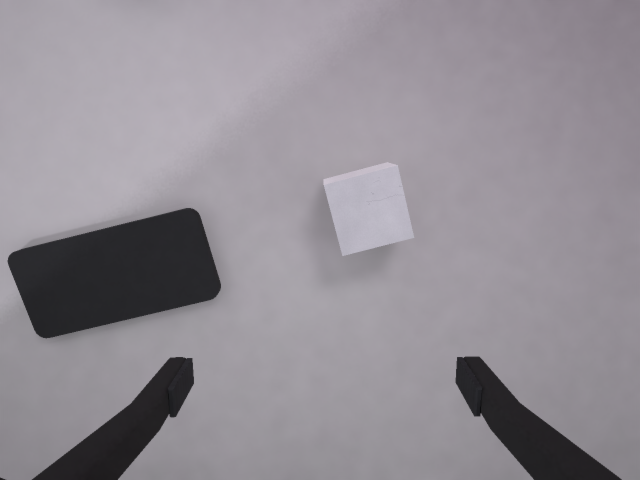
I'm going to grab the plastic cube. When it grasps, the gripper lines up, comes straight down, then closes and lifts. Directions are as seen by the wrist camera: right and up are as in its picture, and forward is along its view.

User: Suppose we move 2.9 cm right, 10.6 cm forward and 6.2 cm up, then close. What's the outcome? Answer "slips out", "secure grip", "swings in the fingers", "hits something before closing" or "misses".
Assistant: misses

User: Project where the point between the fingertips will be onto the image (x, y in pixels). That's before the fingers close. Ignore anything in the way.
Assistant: (371, 213)

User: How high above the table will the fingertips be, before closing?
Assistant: 5.2 cm
